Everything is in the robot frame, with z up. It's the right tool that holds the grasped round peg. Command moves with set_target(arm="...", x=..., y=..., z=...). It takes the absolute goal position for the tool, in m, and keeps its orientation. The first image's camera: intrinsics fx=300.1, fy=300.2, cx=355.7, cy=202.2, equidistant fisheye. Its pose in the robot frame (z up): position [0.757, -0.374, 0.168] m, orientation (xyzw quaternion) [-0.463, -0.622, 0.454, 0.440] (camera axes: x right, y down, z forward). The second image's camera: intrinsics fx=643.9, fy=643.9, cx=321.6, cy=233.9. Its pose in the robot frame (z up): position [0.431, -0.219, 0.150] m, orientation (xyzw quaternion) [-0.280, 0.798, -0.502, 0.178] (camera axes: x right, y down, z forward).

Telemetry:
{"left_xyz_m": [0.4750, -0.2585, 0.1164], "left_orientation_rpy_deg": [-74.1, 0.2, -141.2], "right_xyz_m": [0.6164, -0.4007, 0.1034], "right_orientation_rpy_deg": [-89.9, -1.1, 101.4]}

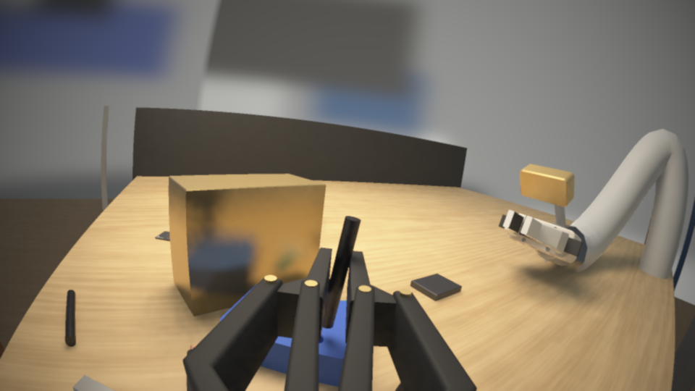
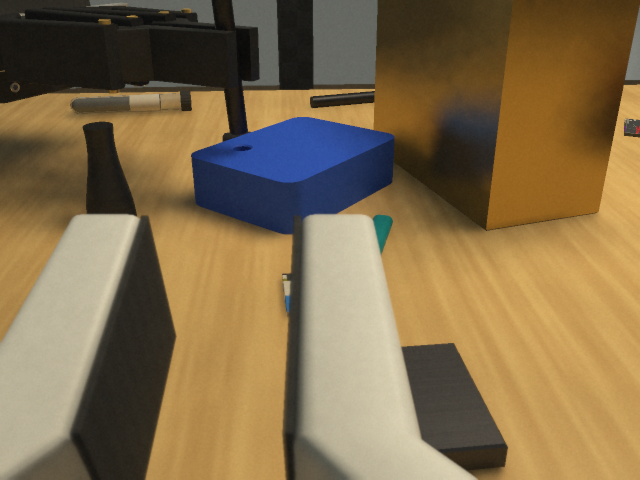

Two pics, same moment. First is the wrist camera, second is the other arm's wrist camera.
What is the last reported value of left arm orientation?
[-74.1, 0.2, -141.2]

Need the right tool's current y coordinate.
-0.4007 m

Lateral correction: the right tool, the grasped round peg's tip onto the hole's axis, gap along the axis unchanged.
set_target(arm="right", x=0.6194, y=-0.4048, z=0.1034)
